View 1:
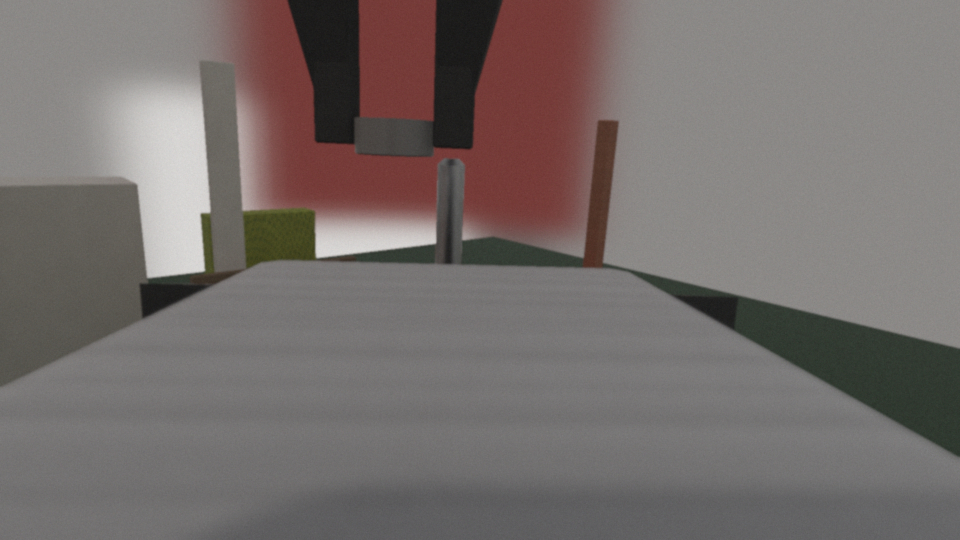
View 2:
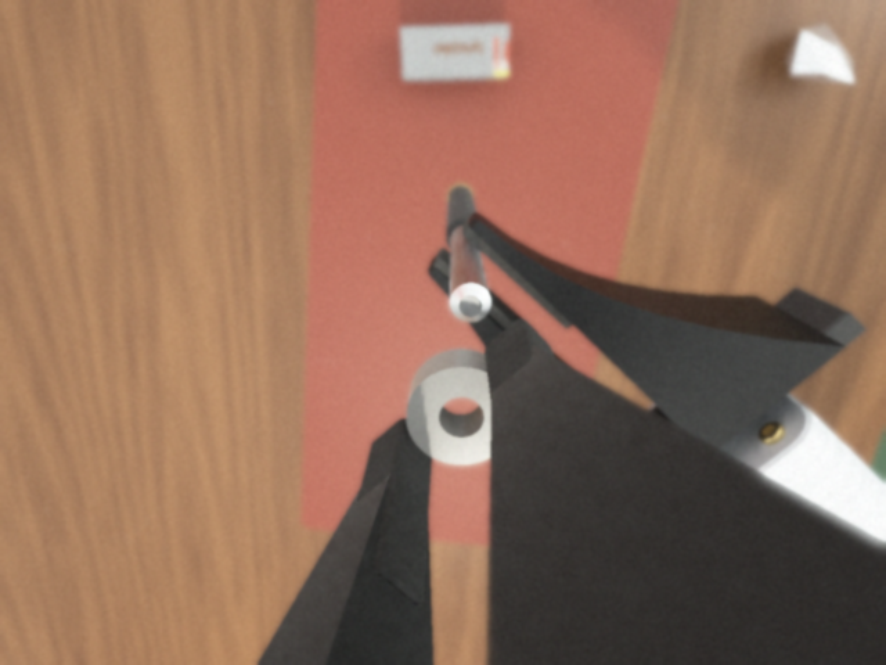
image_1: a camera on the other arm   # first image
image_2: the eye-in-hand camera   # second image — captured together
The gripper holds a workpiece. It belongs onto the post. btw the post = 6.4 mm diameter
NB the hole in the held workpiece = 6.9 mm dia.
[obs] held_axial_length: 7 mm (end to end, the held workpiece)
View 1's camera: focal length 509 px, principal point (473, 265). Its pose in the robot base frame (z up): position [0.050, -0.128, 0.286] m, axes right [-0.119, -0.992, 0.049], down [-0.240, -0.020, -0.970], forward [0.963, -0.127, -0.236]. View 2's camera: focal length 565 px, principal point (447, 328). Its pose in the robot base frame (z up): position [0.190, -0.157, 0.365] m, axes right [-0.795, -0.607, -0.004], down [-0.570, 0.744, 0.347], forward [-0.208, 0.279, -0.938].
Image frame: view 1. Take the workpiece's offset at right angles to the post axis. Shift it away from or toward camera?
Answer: Away
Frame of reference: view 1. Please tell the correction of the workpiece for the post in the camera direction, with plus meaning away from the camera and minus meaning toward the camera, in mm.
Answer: +8 mm
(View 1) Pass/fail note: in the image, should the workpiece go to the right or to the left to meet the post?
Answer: To the right
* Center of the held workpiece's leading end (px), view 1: (394, 155)
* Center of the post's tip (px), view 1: (451, 158)
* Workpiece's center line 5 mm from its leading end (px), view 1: (394, 131)
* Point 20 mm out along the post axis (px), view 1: (454, 67)
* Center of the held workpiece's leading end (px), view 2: (460, 395)
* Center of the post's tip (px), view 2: (470, 305)
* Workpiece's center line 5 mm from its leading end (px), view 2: (461, 410)
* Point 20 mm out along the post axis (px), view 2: (475, 358)
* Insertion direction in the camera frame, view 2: [0.01, -0.35, 0.94]
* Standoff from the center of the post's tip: 1 mm
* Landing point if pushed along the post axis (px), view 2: (460, 393)
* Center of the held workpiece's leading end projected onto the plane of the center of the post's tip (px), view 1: (394, 157)
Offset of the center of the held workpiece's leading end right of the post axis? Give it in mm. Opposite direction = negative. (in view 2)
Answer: -2
